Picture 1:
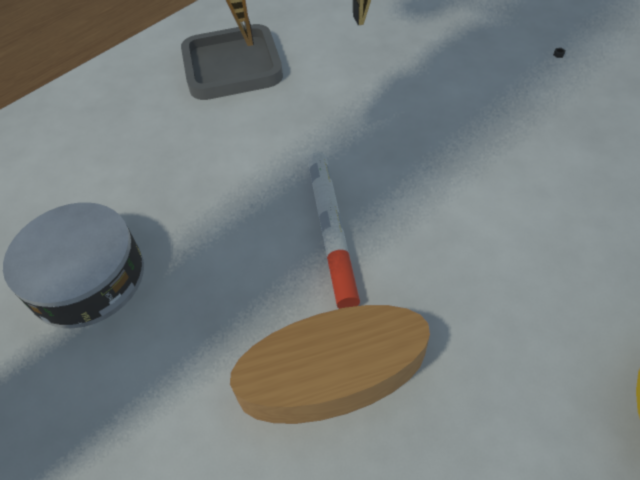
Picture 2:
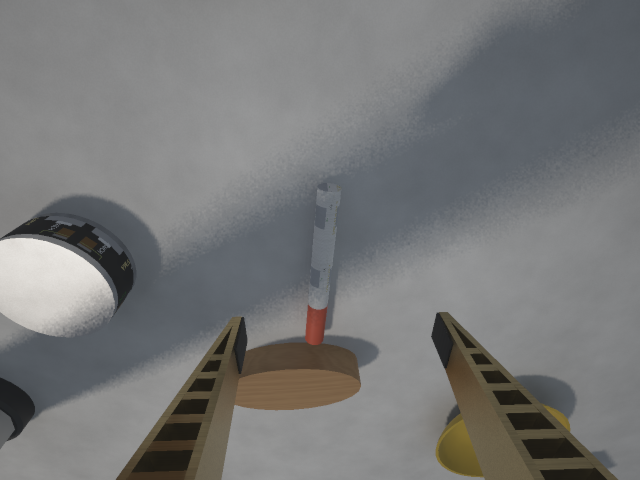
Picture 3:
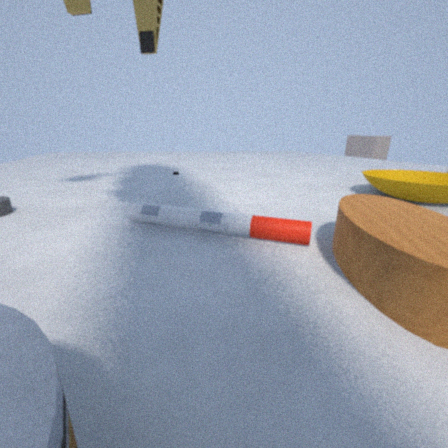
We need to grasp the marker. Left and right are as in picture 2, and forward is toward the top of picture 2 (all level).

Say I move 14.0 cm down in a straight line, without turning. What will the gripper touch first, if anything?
The table
